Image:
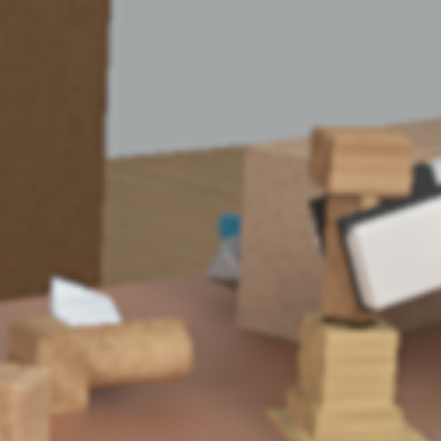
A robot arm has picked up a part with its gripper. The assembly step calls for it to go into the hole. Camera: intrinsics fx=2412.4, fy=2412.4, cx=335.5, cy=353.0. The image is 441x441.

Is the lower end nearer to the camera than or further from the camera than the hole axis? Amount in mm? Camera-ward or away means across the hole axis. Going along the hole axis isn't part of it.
Can't tell exactly from this view: somewhere between 2 mm nearer and 14 mm further. I'd look again from closer, or from another side.

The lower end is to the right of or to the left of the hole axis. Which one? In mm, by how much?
0 mm
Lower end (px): [349, 314]
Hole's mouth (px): [349, 321]
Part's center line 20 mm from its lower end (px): [354, 235]
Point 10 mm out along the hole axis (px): [351, 282]
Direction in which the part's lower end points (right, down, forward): [-0.06, 0.97, 0.24]
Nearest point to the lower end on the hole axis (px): [349, 314]
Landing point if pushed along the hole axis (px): [349, 321]
